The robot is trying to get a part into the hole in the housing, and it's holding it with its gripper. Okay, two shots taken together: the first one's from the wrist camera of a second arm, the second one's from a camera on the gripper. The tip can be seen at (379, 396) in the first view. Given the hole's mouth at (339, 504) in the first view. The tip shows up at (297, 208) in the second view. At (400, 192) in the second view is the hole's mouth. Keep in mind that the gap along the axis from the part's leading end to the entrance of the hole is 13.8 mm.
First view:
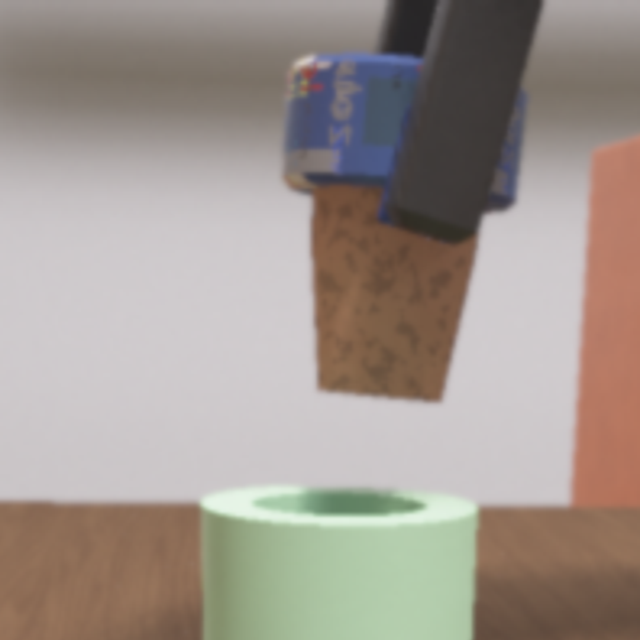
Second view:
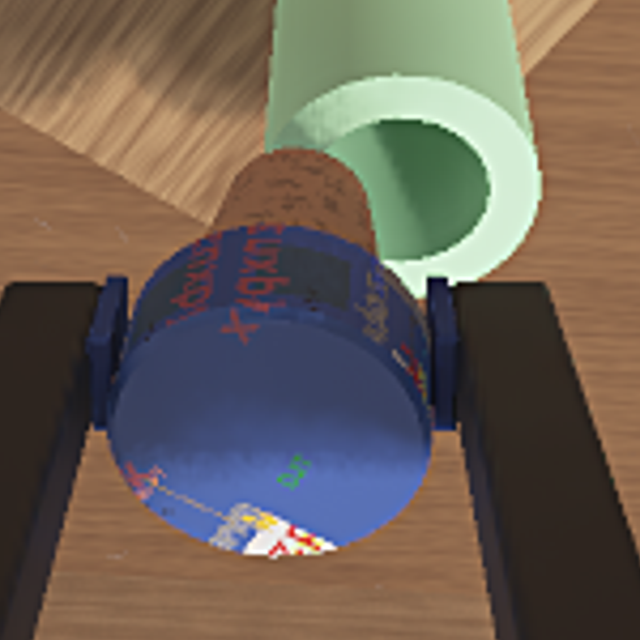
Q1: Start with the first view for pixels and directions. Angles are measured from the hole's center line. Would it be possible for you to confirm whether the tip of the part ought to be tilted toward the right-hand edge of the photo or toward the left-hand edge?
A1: It ought to be tilted toward the right-hand edge.

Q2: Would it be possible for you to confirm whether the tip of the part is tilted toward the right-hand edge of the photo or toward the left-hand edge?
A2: It is tilted toward the left-hand edge.

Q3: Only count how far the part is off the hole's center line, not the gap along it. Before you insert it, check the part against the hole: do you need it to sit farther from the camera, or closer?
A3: Closer

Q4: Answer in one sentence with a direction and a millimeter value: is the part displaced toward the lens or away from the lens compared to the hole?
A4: It is displaced 14.9 mm away from the lens.

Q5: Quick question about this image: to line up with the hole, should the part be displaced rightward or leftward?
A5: It should be displaced leftward.

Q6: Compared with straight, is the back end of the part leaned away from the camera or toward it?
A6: Away from the camera
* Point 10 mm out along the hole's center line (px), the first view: (340, 431)
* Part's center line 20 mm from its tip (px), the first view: (392, 253)
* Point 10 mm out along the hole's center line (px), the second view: (402, 237)
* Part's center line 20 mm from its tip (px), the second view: (285, 303)
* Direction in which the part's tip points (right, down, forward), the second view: [0.06, -0.46, 0.89]
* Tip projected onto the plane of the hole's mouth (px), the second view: (300, 146)
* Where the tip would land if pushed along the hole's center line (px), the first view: (377, 491)

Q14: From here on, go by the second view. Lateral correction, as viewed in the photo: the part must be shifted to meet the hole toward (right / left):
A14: Right

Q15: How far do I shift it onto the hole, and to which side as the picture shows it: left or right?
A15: 13.8 mm to the right
